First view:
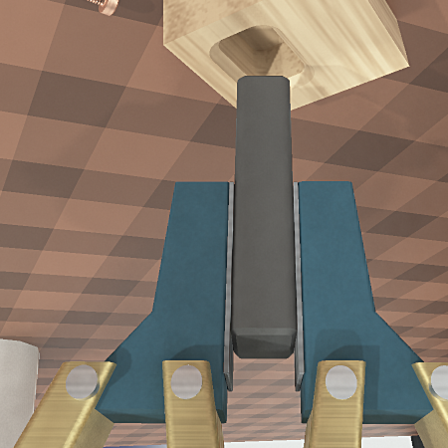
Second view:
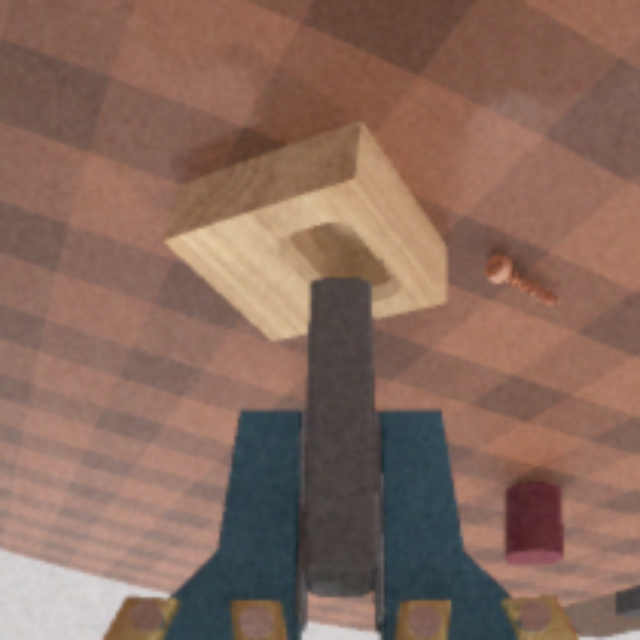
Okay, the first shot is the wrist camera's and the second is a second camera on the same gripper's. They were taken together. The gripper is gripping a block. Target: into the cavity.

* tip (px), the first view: [263, 98]
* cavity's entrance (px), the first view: [263, 64]
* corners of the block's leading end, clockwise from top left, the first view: [241, 75], [285, 75], [283, 119], [243, 119]
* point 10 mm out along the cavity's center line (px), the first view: [268, 102]
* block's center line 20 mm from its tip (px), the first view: [263, 186]
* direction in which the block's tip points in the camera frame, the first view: [0.00, -0.82, 0.57]
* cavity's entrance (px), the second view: [340, 267]
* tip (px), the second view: [340, 306]
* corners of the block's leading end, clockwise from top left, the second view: [314, 278], [366, 278], [364, 331], [317, 331]
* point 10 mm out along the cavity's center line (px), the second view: [335, 313]
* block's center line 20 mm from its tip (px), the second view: [340, 408]
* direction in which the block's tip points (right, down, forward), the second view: [0.00, -0.82, 0.57]
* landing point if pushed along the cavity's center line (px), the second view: [344, 266]
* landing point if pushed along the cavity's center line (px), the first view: [259, 65]

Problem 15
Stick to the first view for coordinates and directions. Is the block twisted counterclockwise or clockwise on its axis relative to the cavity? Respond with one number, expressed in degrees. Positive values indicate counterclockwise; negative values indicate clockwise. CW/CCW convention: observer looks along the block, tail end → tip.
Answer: -29

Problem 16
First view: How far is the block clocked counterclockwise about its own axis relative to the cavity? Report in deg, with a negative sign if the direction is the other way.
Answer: -29

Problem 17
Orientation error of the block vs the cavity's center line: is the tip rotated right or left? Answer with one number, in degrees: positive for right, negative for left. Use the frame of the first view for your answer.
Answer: +5

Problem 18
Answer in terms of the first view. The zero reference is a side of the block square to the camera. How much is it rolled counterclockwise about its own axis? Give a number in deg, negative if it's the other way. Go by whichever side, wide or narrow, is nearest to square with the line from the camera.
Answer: 0

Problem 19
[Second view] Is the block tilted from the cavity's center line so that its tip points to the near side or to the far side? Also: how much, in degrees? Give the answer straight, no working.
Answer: 1° to the far side
